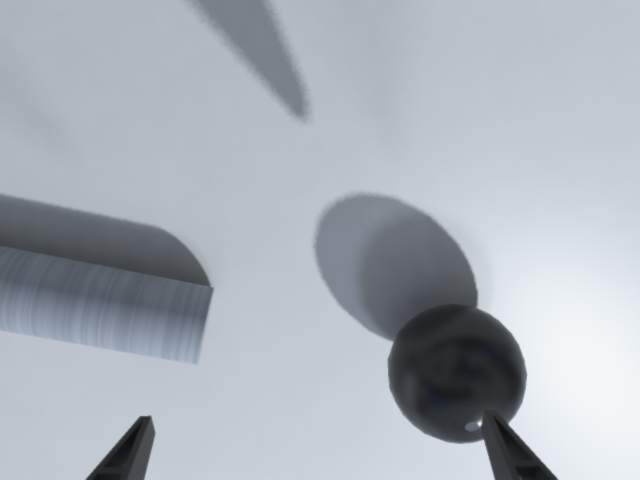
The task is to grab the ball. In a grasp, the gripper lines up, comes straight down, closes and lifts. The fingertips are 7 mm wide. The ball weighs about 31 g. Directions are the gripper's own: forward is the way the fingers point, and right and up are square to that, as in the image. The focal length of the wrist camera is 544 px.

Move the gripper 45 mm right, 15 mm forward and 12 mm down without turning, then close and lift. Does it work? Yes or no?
No

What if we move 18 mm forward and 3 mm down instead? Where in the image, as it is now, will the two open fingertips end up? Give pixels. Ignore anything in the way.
(170, 381) and (464, 376)

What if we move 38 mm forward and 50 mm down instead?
(201, 432) and (435, 428)

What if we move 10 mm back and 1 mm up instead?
(142, 456) and (493, 450)
